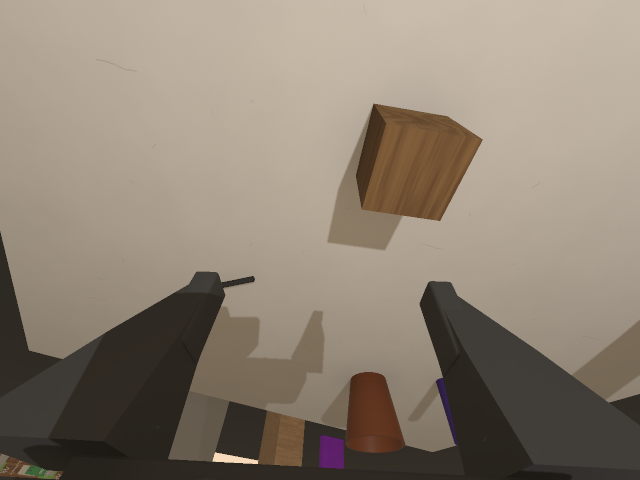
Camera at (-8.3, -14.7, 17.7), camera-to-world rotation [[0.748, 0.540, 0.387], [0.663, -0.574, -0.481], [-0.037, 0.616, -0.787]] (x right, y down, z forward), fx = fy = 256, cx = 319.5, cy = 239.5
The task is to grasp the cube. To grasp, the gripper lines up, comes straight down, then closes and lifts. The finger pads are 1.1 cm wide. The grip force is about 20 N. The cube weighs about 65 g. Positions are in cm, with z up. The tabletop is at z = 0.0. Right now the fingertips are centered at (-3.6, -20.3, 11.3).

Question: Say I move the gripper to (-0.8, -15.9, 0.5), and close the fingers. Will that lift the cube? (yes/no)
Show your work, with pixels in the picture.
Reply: Open fingertips: (345, 150) and (458, 154)
Their height above the table: 0.5 cm
Way in: clear.
The fingers overlap it by 4.3 cm from their tips.
Width at the pads: 4.9 cm
Once gripped, the pads press on it about 5° from head-on.
Weight: about 65 g
Center of mass: (406, 161), 0.1 cm horizontally from the middle of where it's gripped
The pads can hold that.
Answer: yes
